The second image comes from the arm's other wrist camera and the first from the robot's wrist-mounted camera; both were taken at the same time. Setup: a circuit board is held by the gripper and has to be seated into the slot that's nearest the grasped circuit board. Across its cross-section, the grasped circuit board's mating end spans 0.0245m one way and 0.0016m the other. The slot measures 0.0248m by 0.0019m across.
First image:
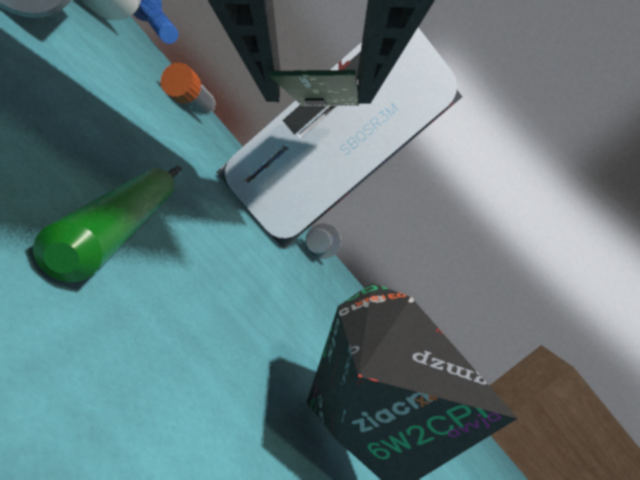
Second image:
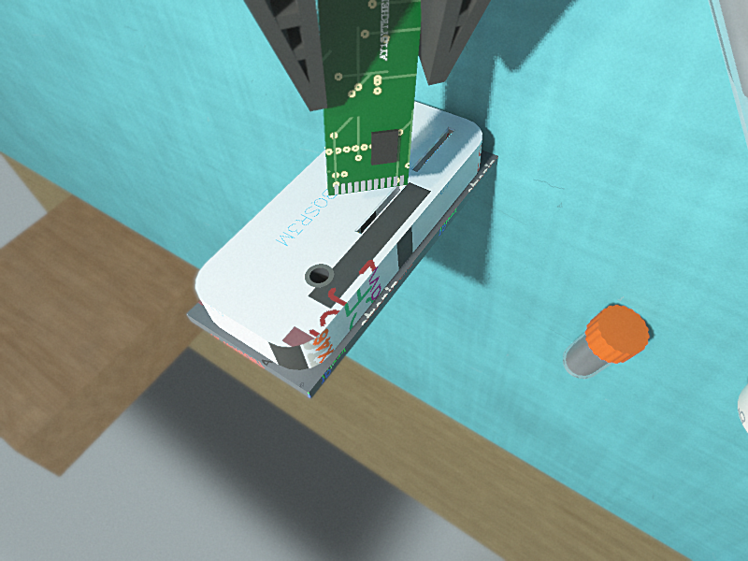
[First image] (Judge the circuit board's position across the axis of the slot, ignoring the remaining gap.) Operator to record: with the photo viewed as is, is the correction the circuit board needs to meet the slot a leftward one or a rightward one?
Leftward

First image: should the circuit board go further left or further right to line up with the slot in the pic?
further left

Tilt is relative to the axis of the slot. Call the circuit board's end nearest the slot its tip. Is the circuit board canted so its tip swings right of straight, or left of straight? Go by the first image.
Right

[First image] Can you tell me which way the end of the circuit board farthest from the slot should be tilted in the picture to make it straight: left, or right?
Right

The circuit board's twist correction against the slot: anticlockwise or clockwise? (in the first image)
The twist correction is anticlockwise.

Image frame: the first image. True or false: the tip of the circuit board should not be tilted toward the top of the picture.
True

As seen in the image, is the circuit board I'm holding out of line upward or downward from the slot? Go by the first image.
upward

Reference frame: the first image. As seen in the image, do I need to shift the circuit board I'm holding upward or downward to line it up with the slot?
downward
